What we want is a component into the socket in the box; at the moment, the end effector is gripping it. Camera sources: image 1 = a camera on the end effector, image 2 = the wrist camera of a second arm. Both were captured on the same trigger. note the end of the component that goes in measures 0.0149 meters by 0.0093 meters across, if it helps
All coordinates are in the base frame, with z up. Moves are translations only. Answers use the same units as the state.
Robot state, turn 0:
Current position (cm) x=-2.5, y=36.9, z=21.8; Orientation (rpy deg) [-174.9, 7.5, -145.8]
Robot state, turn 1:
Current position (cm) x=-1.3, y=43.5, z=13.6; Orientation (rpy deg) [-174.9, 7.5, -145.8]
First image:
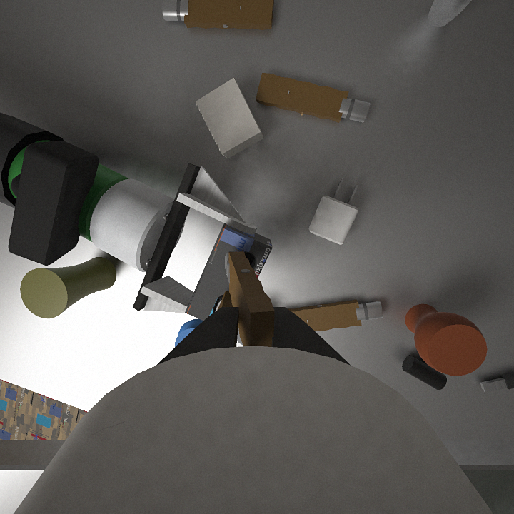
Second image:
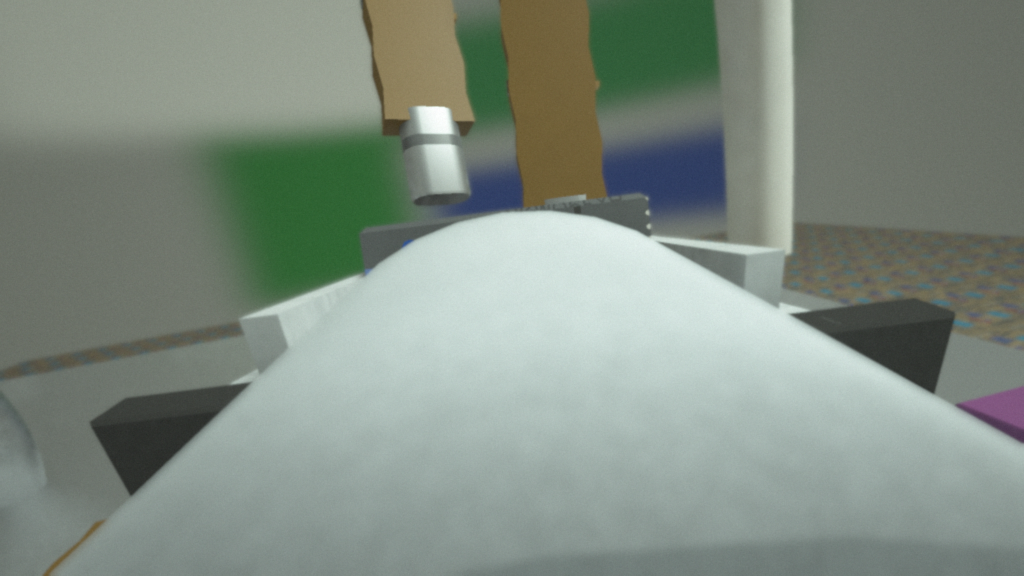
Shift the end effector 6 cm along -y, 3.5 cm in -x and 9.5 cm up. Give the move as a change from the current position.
x=-3.5, y=-6.0, z=9.5

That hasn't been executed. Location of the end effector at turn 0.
x=-2.5, y=36.9, z=21.8

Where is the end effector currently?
x=-1.3, y=43.5, z=13.6
